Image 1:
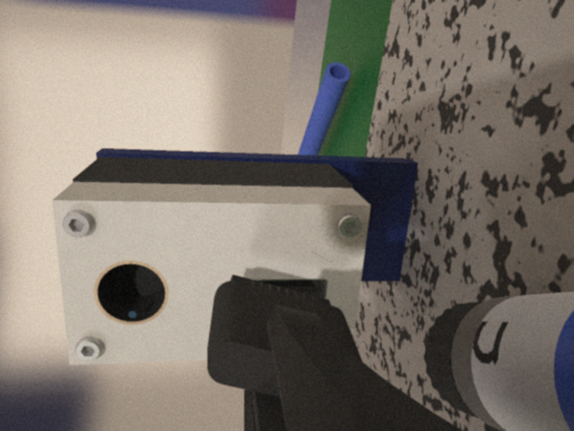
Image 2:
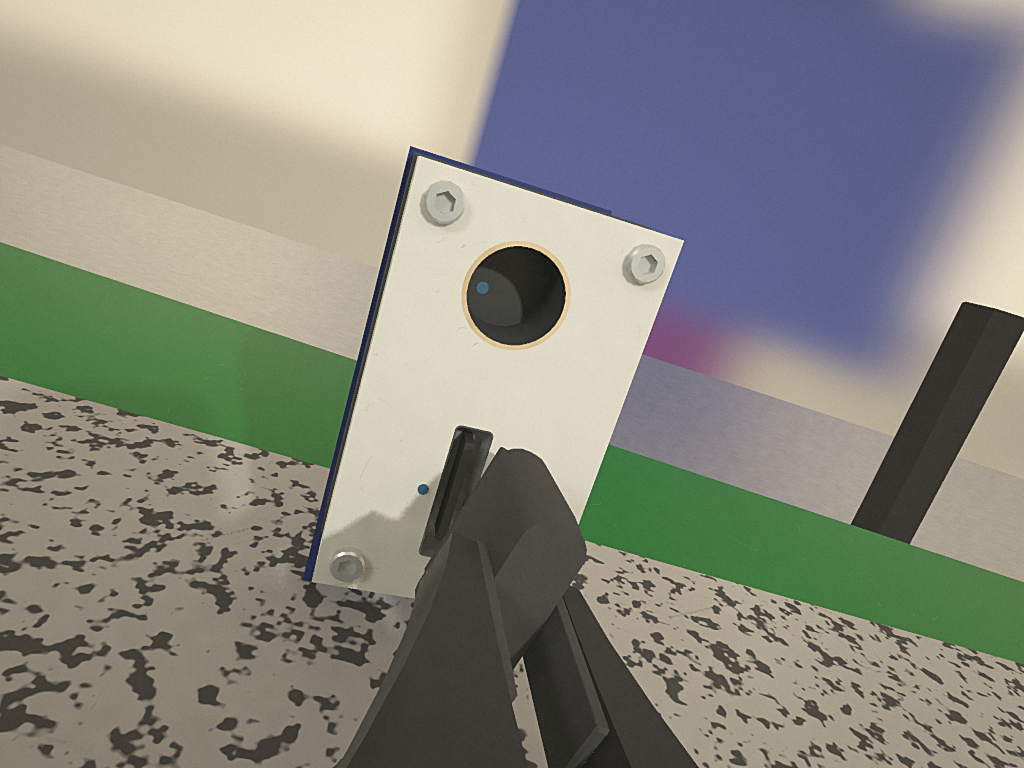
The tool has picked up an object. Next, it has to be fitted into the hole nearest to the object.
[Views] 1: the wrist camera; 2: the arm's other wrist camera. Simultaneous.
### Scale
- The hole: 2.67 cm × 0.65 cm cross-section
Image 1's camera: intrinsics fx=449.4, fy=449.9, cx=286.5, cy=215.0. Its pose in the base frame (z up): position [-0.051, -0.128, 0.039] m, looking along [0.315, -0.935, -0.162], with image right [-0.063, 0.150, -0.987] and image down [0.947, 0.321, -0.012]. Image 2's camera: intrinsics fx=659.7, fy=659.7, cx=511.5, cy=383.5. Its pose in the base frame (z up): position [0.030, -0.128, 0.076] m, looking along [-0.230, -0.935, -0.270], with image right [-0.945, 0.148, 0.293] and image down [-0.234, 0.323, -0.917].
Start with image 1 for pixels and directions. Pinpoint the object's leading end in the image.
(278, 296)

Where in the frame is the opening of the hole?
(278, 291)

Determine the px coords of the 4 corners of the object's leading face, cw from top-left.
(232, 273), (329, 299), (322, 318), (225, 293)

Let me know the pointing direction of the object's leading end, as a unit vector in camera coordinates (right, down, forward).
[-0.09, -0.32, 0.94]

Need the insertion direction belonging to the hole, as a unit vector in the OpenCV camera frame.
[-0.15, -0.32, 0.94]

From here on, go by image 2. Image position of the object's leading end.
(475, 515)

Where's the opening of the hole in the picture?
(455, 495)

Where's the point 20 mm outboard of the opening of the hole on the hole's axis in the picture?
(463, 557)

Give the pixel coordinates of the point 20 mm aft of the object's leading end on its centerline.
(491, 578)

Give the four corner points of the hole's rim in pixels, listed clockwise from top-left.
(458, 426), (492, 434), (452, 559), (419, 553)

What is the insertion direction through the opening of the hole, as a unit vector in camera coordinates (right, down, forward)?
[-0.15, -0.32, 0.93]

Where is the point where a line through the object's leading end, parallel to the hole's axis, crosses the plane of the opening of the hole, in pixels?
(471, 492)

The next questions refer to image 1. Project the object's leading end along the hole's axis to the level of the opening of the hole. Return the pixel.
(274, 281)

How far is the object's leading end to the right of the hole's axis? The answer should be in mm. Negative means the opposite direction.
0

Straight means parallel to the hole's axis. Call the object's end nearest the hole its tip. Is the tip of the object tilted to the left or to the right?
The tip is tilted to the right.

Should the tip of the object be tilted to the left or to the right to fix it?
The tip should be tilted to the left.

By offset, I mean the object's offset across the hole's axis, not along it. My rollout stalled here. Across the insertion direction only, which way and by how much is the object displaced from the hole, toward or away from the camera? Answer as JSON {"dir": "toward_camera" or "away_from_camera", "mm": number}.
{"dir": "toward_camera", "mm": 3}

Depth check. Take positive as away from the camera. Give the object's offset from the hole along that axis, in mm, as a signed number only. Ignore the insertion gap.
-3

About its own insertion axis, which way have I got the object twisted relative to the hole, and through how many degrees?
Clockwise, through 15 degrees.

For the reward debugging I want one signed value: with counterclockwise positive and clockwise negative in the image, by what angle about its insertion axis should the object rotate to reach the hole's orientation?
15°
